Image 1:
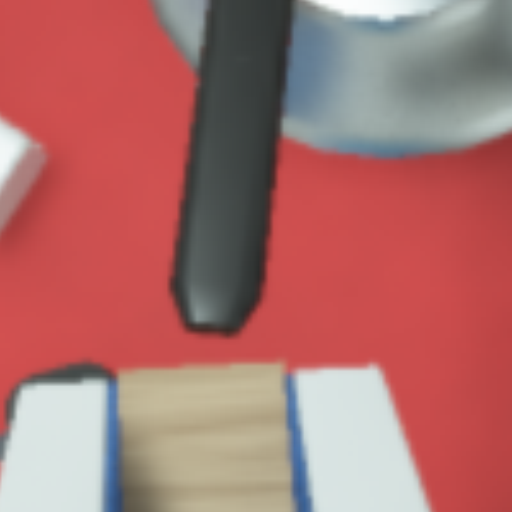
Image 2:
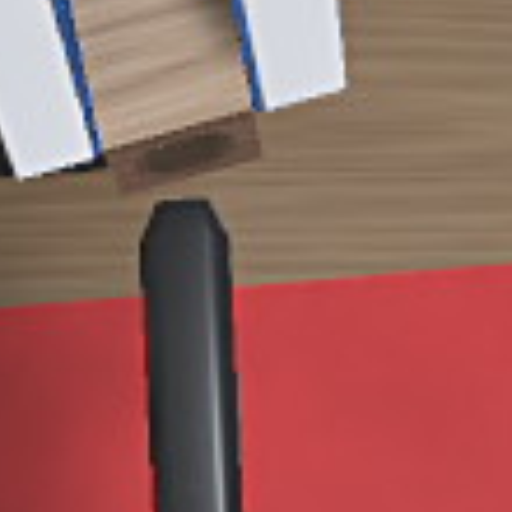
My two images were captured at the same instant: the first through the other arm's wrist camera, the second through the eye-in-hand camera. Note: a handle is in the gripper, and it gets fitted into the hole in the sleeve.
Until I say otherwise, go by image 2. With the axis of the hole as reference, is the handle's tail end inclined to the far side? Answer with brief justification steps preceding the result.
If it were straight, the handle would be seen about 67° from end-on
It's seen about 71° from end-on
Its tail end leans 71 - 67 = 4° to the far side, so its leading end points to the near side
Final answer: Yes
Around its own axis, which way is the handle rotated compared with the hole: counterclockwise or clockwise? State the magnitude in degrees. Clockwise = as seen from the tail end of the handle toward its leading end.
Clockwise, 2°
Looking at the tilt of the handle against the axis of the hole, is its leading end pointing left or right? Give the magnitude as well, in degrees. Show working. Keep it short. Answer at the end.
Leading end at [182, 204]
30 mm back along its center line: [196, 491]
If it were straight, that would be at [240, 481]
The difference has a component of 45.8 px left
At about 9.49 px/mm, that's 45.8 / 9.49 = 4.8 mm
Its tail end leans asin(4.8 / 30) = 9° that way, so its leading end points right
Final answer: Right, 9°
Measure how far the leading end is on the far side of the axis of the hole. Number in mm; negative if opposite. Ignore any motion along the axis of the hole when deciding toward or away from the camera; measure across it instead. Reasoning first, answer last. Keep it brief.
Image 2: leading end at [182, 204], hole at [184, 154]
Image 1: leading end at [211, 329], hole at [201, 383]
Let g be the gap along the axis, d the offset away from image 2's camera, and s the offset to the right in image 2
s ≈ -1.4 mm
In image 2 it looks 4.6 mm out along the axis: 0.91 g + 0.41 d = 4.6
In image 1 it looks 5.3 mm out along the axis: 0.96 g - 0.27 d - 0.02 s = 5.3
Solving: g = 5.3 mm, d = -0.6 mm
Final answer: -0.6
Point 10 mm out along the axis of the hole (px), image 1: [196, 288]
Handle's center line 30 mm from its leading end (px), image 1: [242, 72]
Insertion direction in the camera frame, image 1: [0.05, 0.94, -0.32]
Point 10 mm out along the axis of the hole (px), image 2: [204, 246]
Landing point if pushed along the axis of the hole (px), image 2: [171, 155]
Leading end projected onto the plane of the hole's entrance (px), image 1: [214, 380]
